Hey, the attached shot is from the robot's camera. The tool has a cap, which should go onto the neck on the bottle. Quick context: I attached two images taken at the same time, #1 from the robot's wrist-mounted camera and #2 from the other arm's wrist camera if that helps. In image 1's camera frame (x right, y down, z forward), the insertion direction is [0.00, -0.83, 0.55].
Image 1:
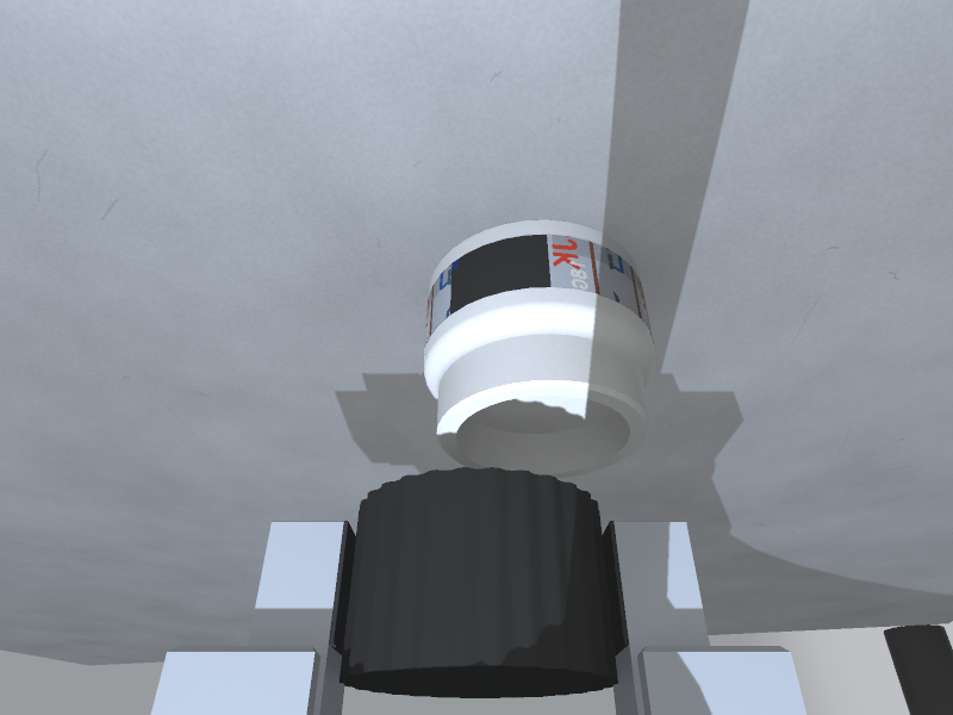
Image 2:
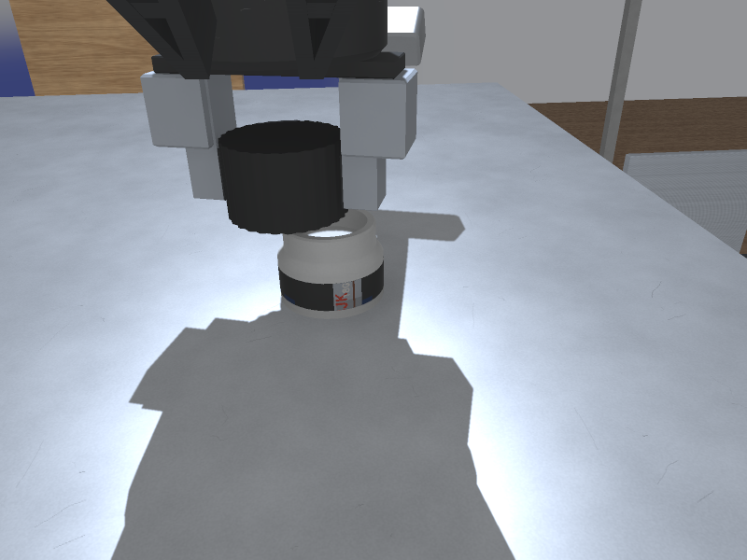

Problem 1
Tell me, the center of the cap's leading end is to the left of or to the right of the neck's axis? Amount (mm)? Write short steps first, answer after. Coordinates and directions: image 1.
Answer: Leading end at (479, 516), neck at (542, 439)
Gap along the axis ≈ 9.9 mm
Pushed straight on, it lands at (479, 470)
Its miss has a component of 63.5 px left
Scale that way ≈ 4.98 px/mm
Offset = 63.5 / 4.98 = 12.8 mm
Final answer: 12.8 mm left
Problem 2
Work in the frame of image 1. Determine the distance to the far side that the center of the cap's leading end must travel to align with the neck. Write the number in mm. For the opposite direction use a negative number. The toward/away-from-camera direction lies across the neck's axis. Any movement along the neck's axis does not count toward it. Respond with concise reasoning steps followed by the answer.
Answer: Image 1: leading end at (479, 516), neck at (542, 439)
Image 2: leading end at (289, 210), neck at (328, 220)
Let g be the gap along the axis, d the offset away from image 1's camera, and s the offset to the right in image 1
s ≈ -12.8 mm
In image 1 it looks 14.7 mm out along the axis: 0.89 g + 0.45 d + 0.03 s = 14.7
In image 2 it looks 5.1 mm out along the axis: 0.92 g - 0.38 d - 0.1 s = 5.1
Solving: g = 9.9 mm, d = 13.9 mm
Final answer: -13.9
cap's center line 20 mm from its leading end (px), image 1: (478, 621)
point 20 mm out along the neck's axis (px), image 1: (548, 543)
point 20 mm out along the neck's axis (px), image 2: (326, 176)
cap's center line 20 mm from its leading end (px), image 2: (284, 162)
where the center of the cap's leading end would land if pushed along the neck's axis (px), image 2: (291, 232)
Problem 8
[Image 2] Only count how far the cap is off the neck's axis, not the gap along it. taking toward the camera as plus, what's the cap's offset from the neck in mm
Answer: +9.8 mm
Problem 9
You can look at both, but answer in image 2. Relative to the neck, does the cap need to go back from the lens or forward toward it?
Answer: Back from the lens, 9.8 mm.
